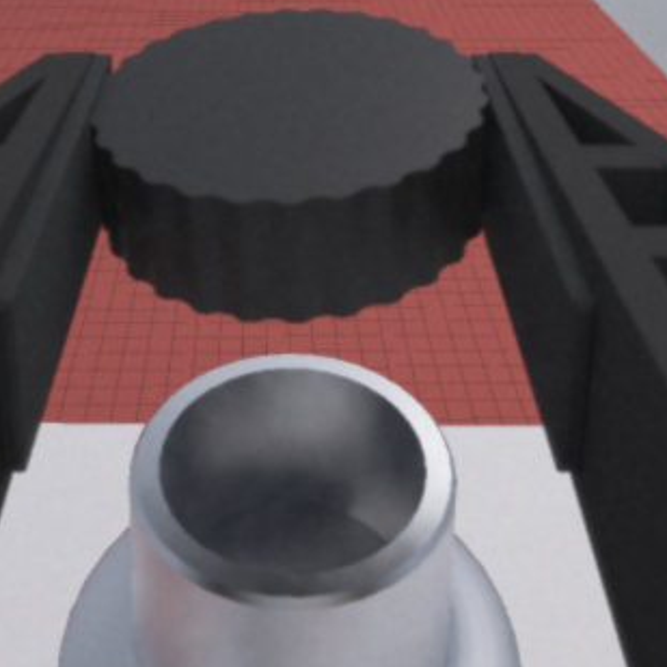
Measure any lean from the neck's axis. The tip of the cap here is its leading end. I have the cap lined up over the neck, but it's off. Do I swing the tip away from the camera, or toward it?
Toward the camera.

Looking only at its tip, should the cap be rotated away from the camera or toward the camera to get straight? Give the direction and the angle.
Toward the camera, 4.2°

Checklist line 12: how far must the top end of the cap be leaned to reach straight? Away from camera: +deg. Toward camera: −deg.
4.2°

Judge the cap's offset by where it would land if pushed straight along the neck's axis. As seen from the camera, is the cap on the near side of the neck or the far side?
far

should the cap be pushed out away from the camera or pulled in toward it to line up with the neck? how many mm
pulled in toward the camera, 5.5 mm

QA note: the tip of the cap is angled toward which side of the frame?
Right

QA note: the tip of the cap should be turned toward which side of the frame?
Left

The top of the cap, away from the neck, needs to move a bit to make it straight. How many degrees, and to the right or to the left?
3.6° to the right
